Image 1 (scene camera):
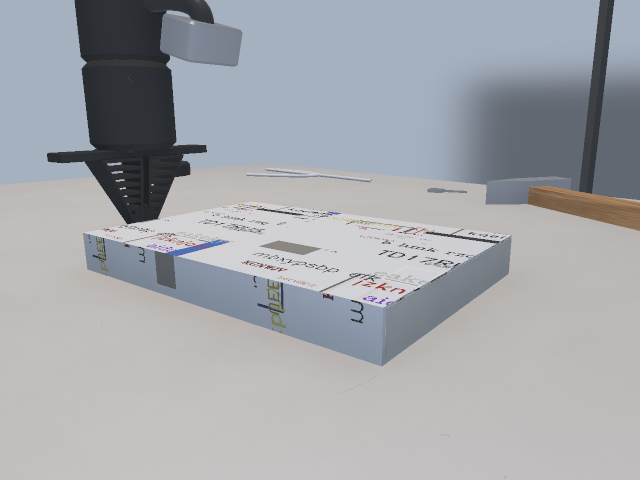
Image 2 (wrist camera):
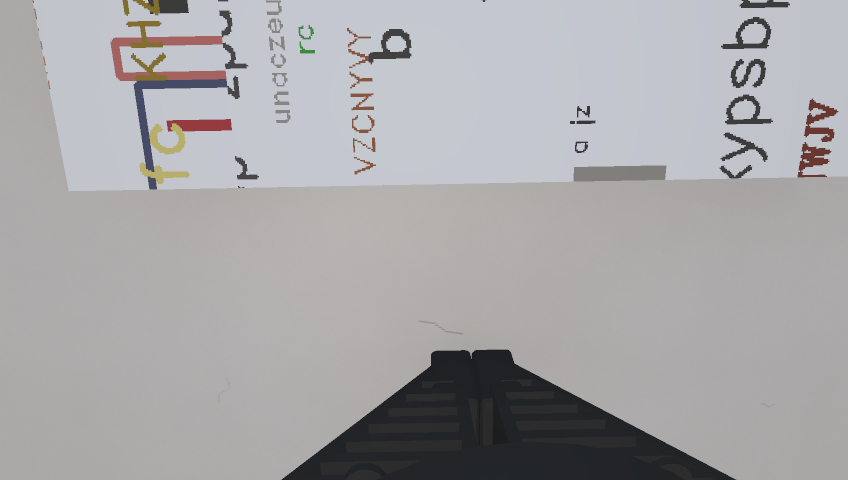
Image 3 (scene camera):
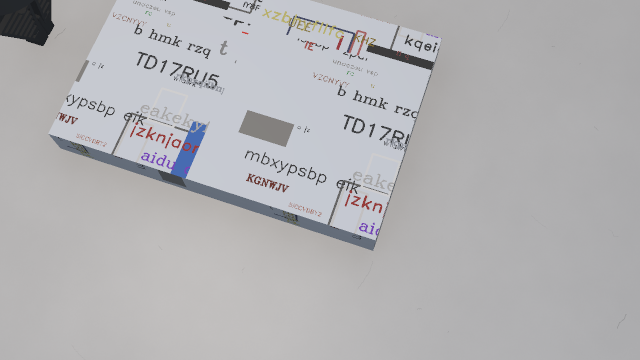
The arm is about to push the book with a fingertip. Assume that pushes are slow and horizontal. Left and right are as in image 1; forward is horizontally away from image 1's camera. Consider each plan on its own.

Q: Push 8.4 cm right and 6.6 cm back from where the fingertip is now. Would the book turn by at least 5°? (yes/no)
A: no

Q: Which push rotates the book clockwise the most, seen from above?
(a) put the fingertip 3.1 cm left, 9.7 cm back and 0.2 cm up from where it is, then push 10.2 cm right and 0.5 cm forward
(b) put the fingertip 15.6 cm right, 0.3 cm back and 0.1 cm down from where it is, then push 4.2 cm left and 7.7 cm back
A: (a)

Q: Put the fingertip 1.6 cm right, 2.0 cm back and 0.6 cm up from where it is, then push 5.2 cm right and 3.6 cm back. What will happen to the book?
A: It slides along with almost no turn.

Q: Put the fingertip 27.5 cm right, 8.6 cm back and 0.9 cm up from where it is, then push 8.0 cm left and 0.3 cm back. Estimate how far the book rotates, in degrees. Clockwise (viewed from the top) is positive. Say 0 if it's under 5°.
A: 12

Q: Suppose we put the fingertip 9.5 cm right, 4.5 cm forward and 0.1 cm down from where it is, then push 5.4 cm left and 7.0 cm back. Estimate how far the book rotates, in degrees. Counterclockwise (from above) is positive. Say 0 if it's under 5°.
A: 27

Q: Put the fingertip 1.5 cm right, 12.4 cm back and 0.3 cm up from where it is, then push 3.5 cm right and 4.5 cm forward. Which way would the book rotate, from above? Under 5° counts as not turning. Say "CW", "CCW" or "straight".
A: CW

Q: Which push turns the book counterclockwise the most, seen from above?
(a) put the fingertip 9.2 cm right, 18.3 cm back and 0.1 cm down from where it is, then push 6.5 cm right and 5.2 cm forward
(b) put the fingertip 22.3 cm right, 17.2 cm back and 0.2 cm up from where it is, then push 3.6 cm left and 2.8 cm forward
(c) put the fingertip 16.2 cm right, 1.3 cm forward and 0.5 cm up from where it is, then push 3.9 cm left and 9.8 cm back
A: (a)

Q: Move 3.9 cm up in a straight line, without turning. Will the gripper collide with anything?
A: No

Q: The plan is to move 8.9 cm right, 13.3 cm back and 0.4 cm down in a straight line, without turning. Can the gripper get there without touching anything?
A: No.
